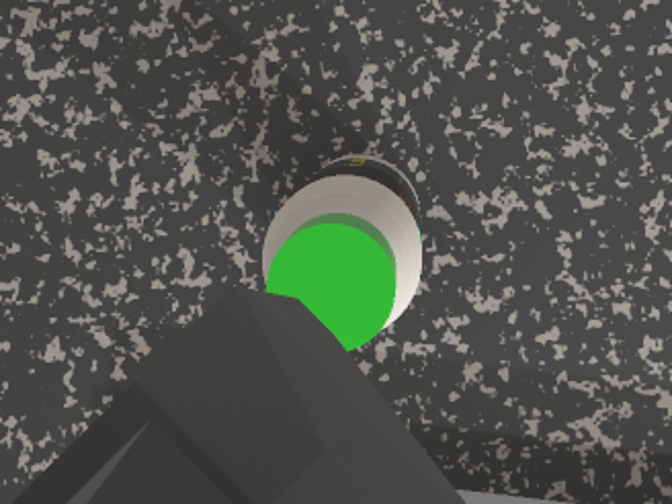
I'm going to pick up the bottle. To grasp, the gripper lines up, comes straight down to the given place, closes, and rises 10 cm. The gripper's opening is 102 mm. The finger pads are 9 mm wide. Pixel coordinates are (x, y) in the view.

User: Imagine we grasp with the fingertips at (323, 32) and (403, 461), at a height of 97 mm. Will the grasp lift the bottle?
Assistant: Yes
